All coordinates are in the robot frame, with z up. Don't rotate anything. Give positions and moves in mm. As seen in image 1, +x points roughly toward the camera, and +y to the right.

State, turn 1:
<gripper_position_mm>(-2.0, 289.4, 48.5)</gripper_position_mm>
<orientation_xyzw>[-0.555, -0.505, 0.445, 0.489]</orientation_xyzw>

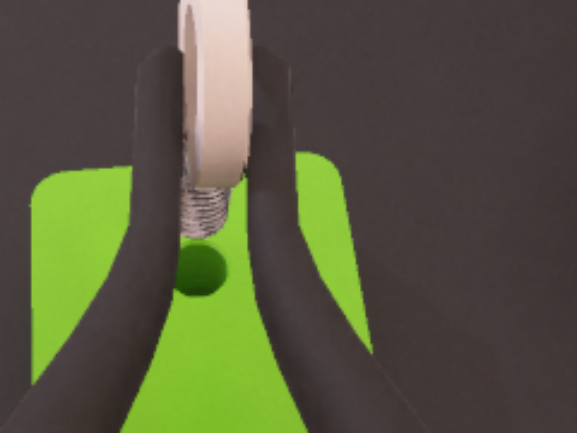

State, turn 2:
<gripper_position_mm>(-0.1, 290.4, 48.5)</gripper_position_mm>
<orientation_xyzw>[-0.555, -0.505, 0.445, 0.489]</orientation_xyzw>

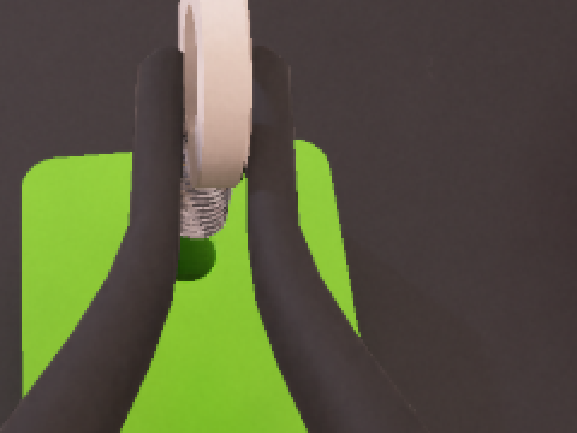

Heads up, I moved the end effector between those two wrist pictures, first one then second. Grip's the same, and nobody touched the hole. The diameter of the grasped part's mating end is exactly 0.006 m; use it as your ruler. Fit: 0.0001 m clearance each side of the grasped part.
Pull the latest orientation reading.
[-0.555, -0.505, 0.445, 0.489]
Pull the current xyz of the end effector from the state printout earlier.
(-0.1, 290.4, 48.5)
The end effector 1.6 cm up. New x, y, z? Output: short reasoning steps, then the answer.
Now at (-0.1, 290.4, 48.5)
Move by (0.0, 0.0, 16.0)
x: -0.1 + 0.0 = -0.1
y: 290.4 + 0.0 = 290.4
z: 48.5 + 16.0 = 64.5
Answer: (-0.1, 290.4, 64.5)
